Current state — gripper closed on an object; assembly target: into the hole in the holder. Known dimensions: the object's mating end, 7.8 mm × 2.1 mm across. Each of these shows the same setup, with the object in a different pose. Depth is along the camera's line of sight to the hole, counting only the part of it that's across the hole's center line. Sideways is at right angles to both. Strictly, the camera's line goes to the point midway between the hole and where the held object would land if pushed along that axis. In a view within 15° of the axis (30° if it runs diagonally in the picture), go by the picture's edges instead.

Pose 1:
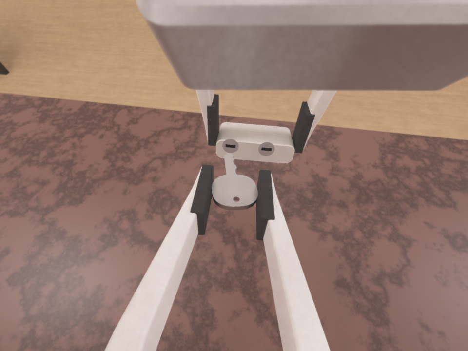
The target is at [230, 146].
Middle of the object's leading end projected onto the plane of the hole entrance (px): [231, 139]

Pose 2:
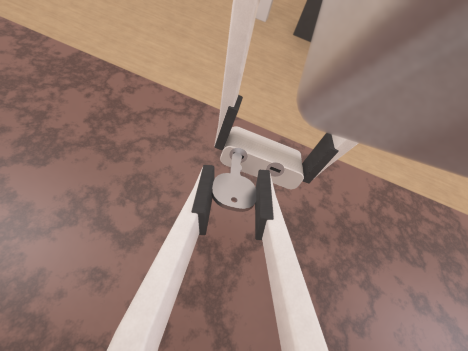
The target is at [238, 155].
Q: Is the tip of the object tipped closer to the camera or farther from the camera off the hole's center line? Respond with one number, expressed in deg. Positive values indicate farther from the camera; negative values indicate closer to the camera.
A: -1.0
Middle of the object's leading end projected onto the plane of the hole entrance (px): [237, 153]

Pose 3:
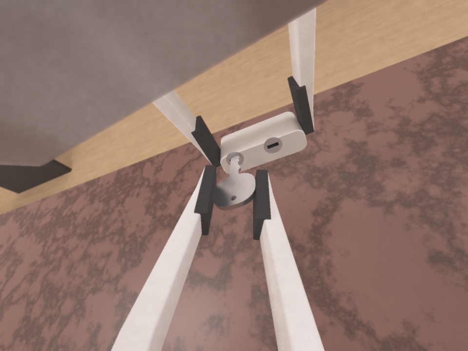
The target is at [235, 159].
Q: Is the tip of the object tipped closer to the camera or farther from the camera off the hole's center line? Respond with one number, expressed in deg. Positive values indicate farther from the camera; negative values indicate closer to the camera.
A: 3.1
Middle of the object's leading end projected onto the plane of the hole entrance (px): [236, 155]

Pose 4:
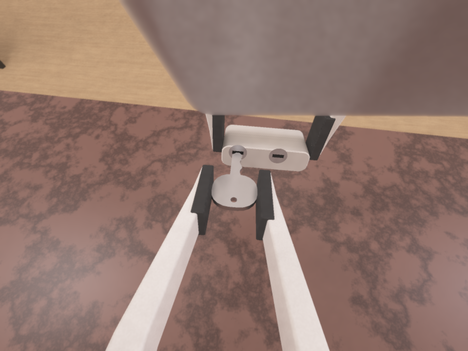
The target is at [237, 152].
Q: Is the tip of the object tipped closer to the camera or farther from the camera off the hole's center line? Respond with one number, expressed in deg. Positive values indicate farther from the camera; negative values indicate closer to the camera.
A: 0.0
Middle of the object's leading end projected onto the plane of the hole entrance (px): [237, 152]

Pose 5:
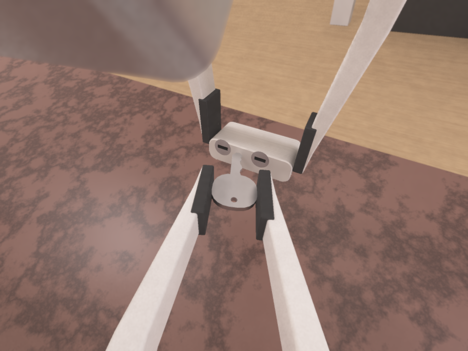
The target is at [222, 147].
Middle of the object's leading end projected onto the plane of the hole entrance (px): [238, 153]

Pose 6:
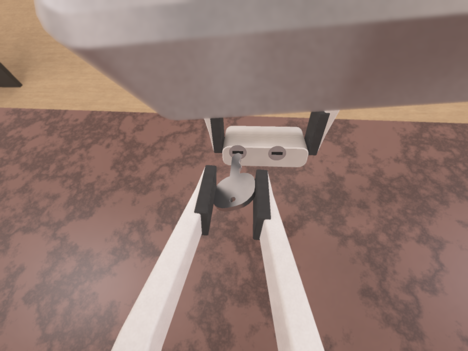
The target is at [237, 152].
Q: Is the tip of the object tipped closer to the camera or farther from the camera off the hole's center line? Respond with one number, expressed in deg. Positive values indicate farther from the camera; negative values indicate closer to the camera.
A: 0.9
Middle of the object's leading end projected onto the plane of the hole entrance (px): [238, 149]

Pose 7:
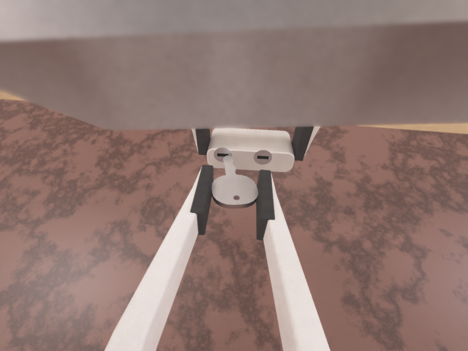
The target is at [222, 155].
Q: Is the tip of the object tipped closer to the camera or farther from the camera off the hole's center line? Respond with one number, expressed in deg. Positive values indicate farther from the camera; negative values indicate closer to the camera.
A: 6.2
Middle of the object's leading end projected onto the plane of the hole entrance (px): [228, 155]
